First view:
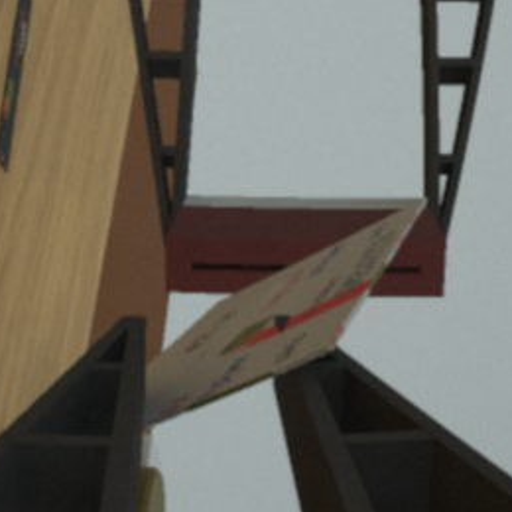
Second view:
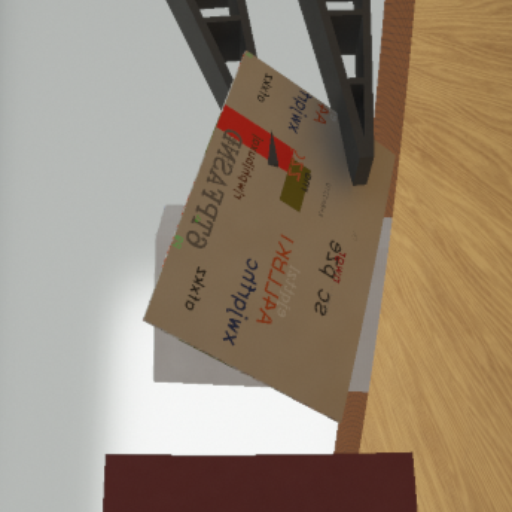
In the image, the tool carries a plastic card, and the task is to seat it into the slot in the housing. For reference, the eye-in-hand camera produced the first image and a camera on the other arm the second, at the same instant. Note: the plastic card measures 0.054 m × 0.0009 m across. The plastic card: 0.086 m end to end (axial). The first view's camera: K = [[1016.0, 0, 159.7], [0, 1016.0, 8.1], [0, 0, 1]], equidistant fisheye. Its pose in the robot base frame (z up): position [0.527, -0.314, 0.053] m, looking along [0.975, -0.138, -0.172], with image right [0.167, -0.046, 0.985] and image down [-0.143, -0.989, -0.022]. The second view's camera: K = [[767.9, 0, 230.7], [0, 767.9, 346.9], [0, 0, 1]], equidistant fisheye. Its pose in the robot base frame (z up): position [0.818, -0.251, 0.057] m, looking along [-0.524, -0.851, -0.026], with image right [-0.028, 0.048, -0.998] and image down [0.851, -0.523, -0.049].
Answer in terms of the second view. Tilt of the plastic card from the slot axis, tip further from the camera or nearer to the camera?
Nearer
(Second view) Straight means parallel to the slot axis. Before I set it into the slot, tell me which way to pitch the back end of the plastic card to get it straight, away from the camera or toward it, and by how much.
Toward the camera by 2.3°
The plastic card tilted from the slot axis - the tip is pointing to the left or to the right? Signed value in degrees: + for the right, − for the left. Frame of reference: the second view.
-15.3
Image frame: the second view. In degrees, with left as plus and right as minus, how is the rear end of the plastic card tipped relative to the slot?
-15.3°
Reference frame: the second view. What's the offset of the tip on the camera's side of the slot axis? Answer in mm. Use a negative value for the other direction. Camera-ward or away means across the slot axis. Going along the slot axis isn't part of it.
8.7
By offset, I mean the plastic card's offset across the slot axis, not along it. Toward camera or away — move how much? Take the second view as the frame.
8.7 mm away from the camera.
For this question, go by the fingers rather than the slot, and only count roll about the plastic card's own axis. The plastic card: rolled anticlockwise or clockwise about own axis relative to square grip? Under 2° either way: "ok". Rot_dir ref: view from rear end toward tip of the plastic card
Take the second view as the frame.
Anticlockwise
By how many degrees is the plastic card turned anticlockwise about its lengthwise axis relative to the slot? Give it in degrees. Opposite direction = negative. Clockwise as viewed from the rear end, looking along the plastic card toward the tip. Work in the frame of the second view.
31.5
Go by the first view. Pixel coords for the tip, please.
x=318, y=254
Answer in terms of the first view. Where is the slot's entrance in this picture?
x=305, y=269
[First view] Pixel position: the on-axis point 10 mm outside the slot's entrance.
x=305, y=281
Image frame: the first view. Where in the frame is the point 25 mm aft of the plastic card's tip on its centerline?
x=287, y=289
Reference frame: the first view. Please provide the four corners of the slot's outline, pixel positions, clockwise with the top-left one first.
x=194, y=263, x=416, y=266, x=416, y=272, x=194, y=269
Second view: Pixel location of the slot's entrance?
x=259, y=463
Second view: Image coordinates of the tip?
x=247, y=375
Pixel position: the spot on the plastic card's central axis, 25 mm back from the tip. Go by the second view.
x=274, y=281
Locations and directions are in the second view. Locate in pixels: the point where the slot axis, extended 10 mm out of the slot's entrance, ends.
x=258, y=420
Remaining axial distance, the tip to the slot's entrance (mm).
17.6 mm
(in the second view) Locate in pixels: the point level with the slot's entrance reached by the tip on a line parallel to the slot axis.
x=248, y=451
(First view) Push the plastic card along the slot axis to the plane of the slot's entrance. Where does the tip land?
x=317, y=234
